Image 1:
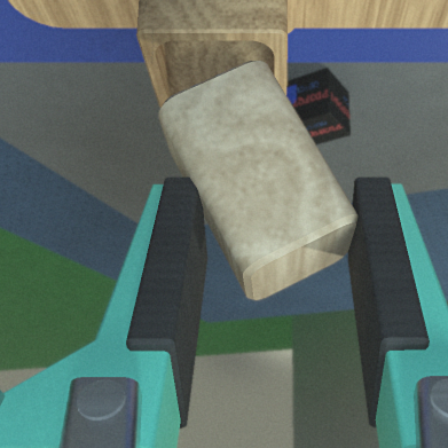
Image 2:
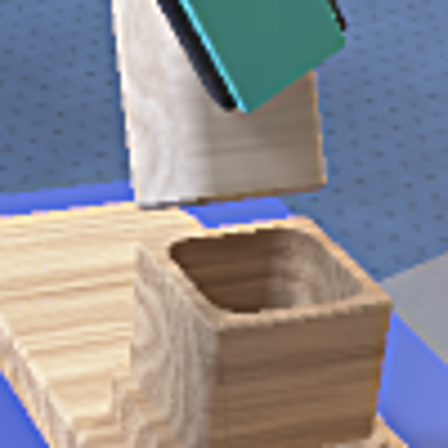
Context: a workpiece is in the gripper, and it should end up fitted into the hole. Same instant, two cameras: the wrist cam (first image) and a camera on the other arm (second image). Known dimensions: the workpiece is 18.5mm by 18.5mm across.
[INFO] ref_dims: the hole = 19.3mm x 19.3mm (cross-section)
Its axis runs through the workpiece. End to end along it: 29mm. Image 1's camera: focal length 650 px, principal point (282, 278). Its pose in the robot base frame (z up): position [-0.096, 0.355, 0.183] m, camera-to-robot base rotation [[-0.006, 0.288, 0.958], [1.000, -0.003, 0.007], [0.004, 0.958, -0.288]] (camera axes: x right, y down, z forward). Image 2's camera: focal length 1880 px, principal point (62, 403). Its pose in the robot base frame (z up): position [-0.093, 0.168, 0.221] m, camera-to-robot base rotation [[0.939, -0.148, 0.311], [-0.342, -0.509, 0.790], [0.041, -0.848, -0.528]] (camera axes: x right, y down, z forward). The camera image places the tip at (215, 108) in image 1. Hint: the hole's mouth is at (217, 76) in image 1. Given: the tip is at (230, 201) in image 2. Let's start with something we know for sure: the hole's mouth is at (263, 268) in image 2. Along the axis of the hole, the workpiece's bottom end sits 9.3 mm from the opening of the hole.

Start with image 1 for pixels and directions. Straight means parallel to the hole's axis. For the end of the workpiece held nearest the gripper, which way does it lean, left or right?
right
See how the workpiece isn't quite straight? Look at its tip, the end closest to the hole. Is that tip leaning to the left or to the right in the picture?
Left
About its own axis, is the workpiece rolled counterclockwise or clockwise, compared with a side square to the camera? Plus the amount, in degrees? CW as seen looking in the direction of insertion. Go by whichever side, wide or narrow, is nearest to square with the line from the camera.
Clockwise, 11°
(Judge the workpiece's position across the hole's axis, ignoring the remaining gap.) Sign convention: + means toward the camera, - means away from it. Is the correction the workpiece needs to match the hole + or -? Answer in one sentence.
The correction is -.
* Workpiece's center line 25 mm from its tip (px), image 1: (288, 238)
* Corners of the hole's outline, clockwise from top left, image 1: (150, 40), (274, 40), (274, 107), (170, 107)
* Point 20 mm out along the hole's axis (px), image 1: (215, 183)
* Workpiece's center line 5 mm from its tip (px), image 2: (225, 158)
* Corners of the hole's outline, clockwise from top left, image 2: (156, 242), (300, 223), (373, 295), (222, 318)
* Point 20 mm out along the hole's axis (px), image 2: (280, 111)
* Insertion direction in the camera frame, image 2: [-0.04, 0.85, 0.53]
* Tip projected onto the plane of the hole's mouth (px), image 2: (223, 272)
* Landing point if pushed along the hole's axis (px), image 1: (216, 58)
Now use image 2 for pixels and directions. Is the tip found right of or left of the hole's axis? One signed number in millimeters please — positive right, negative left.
-4.6
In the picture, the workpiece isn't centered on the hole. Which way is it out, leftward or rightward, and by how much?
Leftward, 4.6 mm
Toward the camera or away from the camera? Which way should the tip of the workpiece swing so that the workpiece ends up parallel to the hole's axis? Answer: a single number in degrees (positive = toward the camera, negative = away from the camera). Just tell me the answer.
-25
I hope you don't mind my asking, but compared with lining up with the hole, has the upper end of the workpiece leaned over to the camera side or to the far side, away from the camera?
Far side
